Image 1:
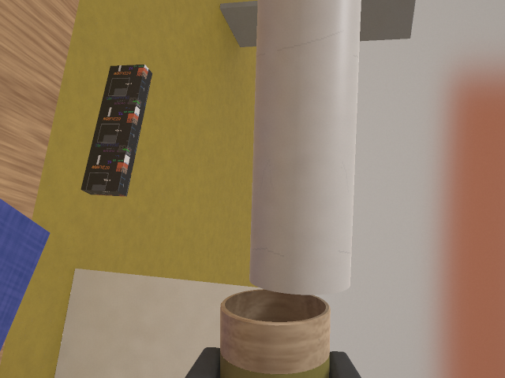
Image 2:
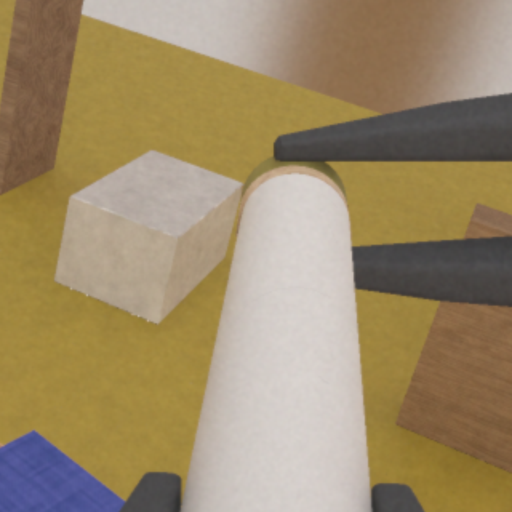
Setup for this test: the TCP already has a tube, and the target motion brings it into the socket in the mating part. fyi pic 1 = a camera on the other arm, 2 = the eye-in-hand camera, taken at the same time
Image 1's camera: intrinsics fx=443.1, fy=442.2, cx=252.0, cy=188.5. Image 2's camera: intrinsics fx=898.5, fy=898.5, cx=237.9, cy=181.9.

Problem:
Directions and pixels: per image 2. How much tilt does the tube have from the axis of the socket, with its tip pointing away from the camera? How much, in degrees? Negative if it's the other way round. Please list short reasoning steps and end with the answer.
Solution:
Tip at [295, 224]
50 mm back along its center line: [289, 318]
If it were straight, that would be at [294, 322]
The difference has a component of 4.1 px towards the camera
At about 4.11 px/mm, that's 4.1 / 4.11 = 1.0 mm
Its back end leans asin(1.0 / 50) = 1° that way, so its tip points away from the camera
=> 1

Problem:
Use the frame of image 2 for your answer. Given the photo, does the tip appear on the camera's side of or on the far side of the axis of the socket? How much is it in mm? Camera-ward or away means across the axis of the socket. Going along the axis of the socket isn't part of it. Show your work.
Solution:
Image 2: tip at [295, 224], socket at [293, 236]
Image 1: tip at [299, 281], socket at [275, 304]
Let g be the gap along the axis, d the offset away from image 2's camera, and s the offset to the right in image 2
s ≈ 0.4 mm
In image 2 it looks -3.1 mm out along the axis: 0.43 g + 0.9 d = -3.1
In image 1 it looks 6.5 mm out along the axis: 0.95 g - 0.01 d - 0.31 s = 6.5
Solving: g = 6.9 mm, d = -6.7 mm
=> 6.7 mm to the camera's side

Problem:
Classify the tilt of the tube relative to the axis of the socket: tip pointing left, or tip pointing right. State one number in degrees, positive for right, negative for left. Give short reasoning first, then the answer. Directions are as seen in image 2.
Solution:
Tip at [295, 224]
50 mm back along its center line: [289, 318]
If it were straight, that would be at [294, 322]
The difference has a component of 5.6 px left
At about 4.74 px/mm, that's 5.6 / 4.74 = 1.2 mm
Its back end leans asin(1.2 / 50) = 1° that way, so its tip points right
=> 1
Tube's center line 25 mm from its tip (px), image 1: [302, 193]
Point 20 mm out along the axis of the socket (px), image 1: [275, 235]
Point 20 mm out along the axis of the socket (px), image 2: [293, 270]
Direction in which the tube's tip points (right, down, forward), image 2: [0.08, -0.35, 0.93]
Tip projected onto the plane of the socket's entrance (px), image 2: [295, 213]
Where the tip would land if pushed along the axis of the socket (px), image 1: [298, 304]
